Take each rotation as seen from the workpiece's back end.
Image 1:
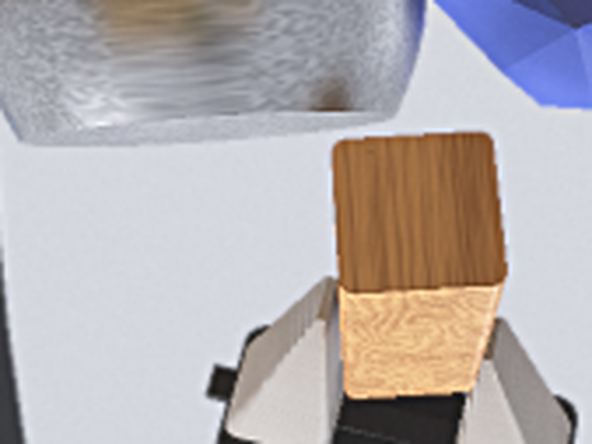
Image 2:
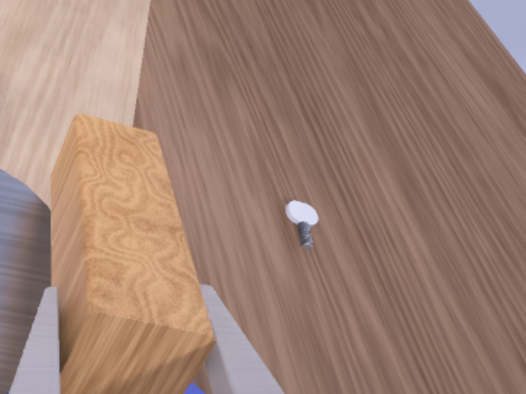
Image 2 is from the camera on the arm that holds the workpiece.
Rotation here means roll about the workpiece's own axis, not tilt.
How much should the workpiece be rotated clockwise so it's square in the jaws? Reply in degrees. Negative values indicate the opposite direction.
-18
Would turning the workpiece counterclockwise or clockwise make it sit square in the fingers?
Counterclockwise
